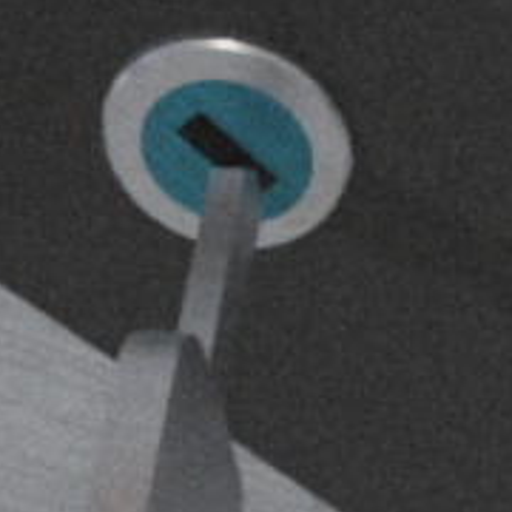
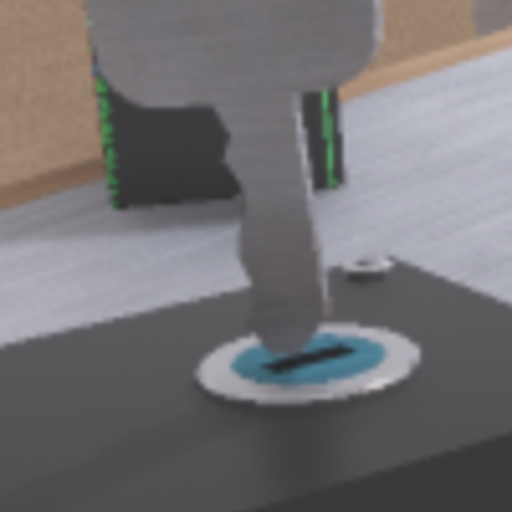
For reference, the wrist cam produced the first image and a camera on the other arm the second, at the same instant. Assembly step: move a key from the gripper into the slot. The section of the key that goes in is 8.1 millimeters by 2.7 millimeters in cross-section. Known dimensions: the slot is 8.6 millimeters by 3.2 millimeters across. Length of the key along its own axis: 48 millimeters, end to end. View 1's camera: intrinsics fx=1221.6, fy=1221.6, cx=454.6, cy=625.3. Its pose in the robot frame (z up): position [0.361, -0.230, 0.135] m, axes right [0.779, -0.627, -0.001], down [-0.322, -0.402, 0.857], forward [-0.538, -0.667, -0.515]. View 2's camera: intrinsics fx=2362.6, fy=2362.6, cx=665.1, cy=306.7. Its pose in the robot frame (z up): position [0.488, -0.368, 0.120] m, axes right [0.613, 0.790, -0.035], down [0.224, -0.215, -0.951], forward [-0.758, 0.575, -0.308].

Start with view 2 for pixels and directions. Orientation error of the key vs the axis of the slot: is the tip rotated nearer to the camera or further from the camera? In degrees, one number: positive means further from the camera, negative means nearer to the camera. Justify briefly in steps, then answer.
If it were straight, the key would be seen about 72° from end-on
It's seen about 76° from end-on
Its rear end leans 76 - 72 = 4° further from the camera, so its tip points nearer to the camera
=> -4
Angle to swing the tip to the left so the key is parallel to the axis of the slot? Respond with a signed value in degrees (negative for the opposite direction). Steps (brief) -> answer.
Tip at (289, 351)
30 mm back along its center line: (237, 23)
If it were straight, that would be at (260, 25)
The difference has a component of 22.8 px to the left
At about 11.6 px/mm, that's 22.8 / 11.6 = 2.0 mm
Its rear end leans asin(2.0 / 30) = 4° that way, so its tip points to the right
=> +4
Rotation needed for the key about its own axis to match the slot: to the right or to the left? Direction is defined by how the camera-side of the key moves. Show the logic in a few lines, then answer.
Across its tip, its midline runs from (276, 352) to (302, 349)
Matched to the slot, that would run from (277, 354) to (301, 347)
So it's rolled about 39° to the left
=> Right
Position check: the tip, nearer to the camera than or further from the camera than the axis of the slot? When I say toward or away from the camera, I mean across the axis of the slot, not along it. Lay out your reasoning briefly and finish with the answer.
View 2: tip at (289, 351), slot at (309, 359)
View 1: tip at (241, 180), slot at (227, 156)
Let g be the gap along the axis, d the offset away from view 2's camera, and s the offset to the right in view 2
s ≈ -1.7 mm
In view 2 it looks 0.9 mm out along the axis: 0.95 g + 0.32 d = 0.9
In view 1 it looks 1.4 mm across the axis (right is positive): -0.89 d - 0.45 s = 1.4
Solving: g = 1.2 mm, d = -0.7 mm
=> Nearer
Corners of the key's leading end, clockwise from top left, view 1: (223, 168), (255, 169), (260, 192), (228, 191)
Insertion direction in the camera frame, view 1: [0.00, -0.86, 0.51]
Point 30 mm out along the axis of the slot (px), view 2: (281, 35)
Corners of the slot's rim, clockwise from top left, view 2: (258, 365), (341, 344), (358, 352), (275, 374)
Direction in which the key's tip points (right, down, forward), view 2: [0.11, 0.96, 0.25]
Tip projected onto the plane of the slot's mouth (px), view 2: (290, 363)
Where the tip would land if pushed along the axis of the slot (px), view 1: (243, 171)
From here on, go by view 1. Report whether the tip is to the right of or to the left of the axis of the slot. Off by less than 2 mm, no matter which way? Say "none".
none
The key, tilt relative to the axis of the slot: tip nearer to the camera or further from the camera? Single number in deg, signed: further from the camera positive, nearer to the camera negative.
-5
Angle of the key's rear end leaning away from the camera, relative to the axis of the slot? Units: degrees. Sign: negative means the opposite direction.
+5
